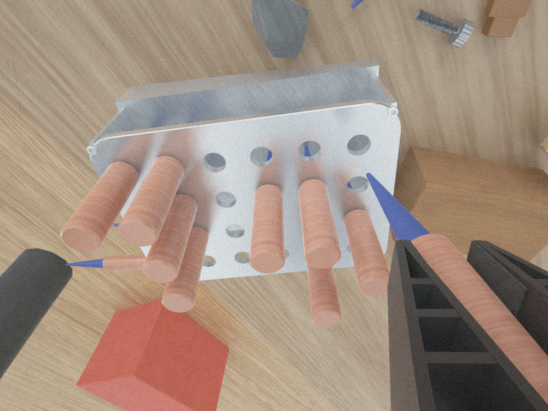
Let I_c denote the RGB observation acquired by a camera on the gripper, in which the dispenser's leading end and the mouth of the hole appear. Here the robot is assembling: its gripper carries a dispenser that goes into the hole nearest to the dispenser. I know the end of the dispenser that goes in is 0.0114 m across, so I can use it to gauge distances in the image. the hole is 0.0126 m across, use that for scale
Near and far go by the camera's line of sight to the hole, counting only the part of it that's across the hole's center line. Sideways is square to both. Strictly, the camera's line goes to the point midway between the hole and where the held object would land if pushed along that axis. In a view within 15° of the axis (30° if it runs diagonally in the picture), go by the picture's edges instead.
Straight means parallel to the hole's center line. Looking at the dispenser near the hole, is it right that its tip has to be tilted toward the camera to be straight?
Yes

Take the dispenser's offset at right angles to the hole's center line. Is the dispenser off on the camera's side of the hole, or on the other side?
the camera's side

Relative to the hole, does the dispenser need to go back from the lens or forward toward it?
Back from the lens, 1.8 mm.

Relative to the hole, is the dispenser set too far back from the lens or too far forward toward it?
Too far forward toward the lens, 1.8 mm.

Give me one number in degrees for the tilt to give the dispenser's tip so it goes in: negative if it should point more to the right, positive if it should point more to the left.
-8°

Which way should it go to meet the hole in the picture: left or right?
Right

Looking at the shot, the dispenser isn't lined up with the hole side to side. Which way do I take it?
Right

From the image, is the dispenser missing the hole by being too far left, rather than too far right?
Yes
